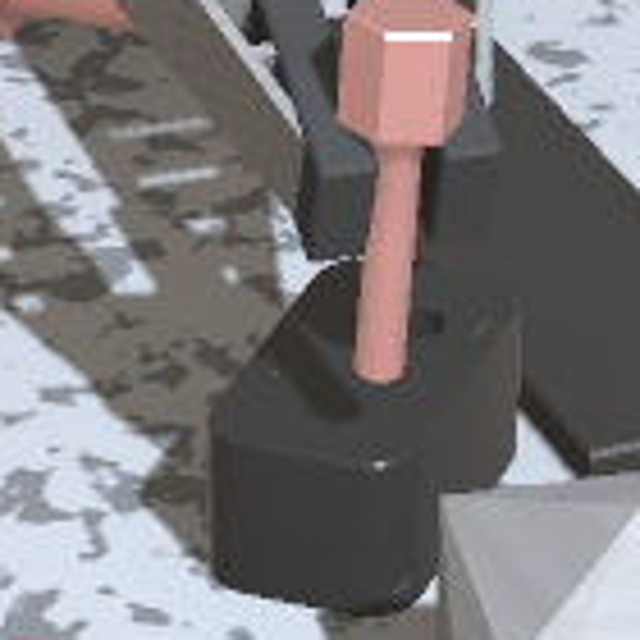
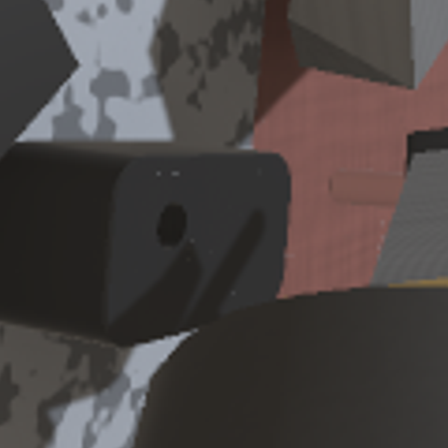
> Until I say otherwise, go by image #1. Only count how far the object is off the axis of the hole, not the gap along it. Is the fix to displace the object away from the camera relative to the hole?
Yes

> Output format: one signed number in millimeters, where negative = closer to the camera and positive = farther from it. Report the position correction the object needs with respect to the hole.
27

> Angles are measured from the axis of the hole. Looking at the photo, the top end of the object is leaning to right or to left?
right

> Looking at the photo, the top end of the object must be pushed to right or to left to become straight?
left

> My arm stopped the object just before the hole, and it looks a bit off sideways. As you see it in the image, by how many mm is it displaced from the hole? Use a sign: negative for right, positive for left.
+4 mm

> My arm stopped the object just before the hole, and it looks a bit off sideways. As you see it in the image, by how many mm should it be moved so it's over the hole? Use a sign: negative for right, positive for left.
-4 mm

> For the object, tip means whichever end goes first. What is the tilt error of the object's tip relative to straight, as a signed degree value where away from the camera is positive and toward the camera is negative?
-3°

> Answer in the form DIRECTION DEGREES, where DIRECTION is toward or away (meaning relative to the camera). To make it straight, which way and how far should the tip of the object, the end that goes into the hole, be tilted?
away 3
